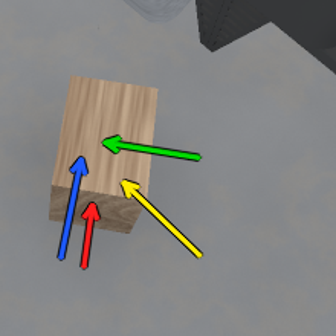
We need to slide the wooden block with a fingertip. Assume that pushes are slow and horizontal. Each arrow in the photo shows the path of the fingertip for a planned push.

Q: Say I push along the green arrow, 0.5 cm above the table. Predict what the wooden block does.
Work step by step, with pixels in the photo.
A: The push goes from (198, 157) to (105, 142).
In the photo, it goes mostly left.
The center of mass is at (101, 157). Projected to the push's height, it's at (97, 171).
The push's line passes above the center of mass.
Pushing left, above the center of mass, turns it counterclockwise.
Answer: It slides, and turns counterclockwise by about 50° (seen from above).
